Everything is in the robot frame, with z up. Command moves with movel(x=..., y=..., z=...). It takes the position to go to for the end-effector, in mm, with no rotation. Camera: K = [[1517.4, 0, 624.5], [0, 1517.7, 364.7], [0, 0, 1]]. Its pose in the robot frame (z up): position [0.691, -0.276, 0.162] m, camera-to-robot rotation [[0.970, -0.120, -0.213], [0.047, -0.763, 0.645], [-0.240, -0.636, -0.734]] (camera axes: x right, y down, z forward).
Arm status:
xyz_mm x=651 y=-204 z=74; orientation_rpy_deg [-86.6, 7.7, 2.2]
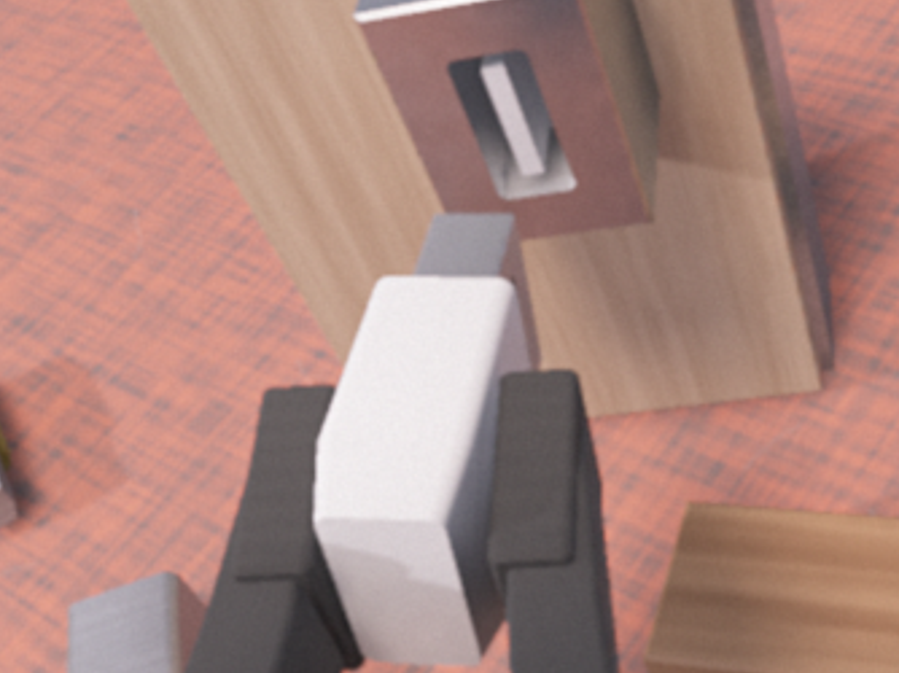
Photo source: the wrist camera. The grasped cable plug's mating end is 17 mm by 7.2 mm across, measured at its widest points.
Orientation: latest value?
[-86.6, 7.7, 2.2]
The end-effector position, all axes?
x=651 y=-204 z=74
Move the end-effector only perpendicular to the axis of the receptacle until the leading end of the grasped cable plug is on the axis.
movel(x=651, y=-204, z=74)
